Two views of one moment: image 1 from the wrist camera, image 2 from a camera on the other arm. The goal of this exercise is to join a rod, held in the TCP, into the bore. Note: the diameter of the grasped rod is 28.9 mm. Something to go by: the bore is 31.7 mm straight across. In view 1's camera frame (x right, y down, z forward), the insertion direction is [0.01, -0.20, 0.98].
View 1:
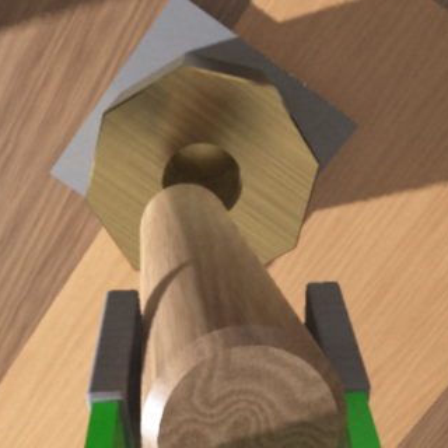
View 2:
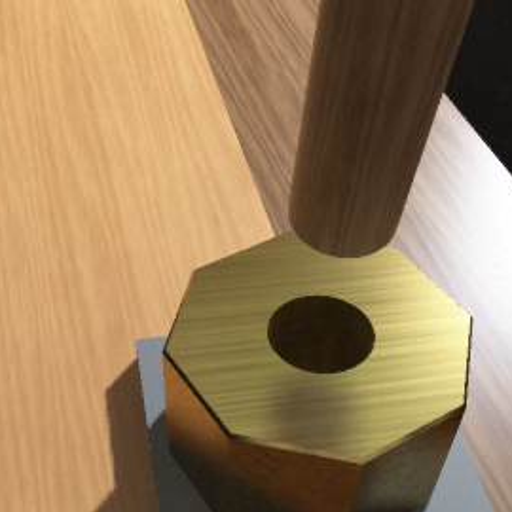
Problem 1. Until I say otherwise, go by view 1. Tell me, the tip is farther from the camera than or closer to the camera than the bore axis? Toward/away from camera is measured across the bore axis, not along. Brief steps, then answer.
View 1: tip at (184, 226), bore at (202, 182)
View 2: tip at (341, 218), bore at (321, 333)
Let g be the gap along the axis, d the offset away from view 1's camera, and s the offset to the right in view 1
s ≈ -5.6 mm
In view 1 it looks 14.3 mm out along the axis: 0.32 g + 0.95 d + 0.04 s = 14.3
In view 2 it looks 29.9 mm out along the axis: 0.7 g + 0.43 d - 0.57 s = 29.9
Solving: g = 36.3 mm, d = 3.1 mm
=> Farther
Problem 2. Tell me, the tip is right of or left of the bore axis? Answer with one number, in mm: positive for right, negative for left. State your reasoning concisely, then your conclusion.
Tip at (184, 226), bore at (202, 182)
Gap along the axis ≈ 36.2 mm
Pushed straight in, it lands at (187, 189)
Its miss has a component of 14.2 px left
Scale that way ≈ 2.55 px/mm
Offset = 14.2 / 2.55 = 5.6 mm
=> -5.6
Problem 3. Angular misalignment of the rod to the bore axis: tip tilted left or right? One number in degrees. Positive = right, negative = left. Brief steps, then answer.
Tip at (184, 226)
50 mm back along its center line: (200, 277)
If it were straight, that would be at (177, 307)
The difference has a component of 21.5 px right
At about 4.11 px/mm, that's 21.5 / 4.11 = 5.2 mm
Its rear end leans asin(5.2 / 50) = 6° that way, so its tip points left
=> -6
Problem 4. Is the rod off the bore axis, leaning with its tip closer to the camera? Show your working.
Tip at (184, 226)
50 mm back along its center line: (200, 277)
If it were straight, that would be at (177, 307)
The difference has a component of 28.8 px closer to the camera
At about 3.76 px/mm, that's 28.8 / 3.76 = 7.7 mm
Its rear end leans asin(7.7 / 50) = 9° that way, so its tip points farther from the camera
=> No
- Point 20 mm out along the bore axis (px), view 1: (202, 200)
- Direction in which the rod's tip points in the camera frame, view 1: [-0.10, -0.05, 0.99]
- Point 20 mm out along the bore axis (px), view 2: (328, 281)
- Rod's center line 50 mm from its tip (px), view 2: (382, 53)
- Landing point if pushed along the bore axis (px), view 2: (326, 318)
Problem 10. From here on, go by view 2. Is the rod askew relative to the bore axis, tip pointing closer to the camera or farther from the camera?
Farther
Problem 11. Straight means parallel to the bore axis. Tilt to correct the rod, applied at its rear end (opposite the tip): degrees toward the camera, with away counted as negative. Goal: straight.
-10°
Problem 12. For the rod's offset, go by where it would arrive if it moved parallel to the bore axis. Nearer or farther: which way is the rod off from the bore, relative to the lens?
Farther
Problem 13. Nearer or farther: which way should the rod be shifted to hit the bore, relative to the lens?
Nearer
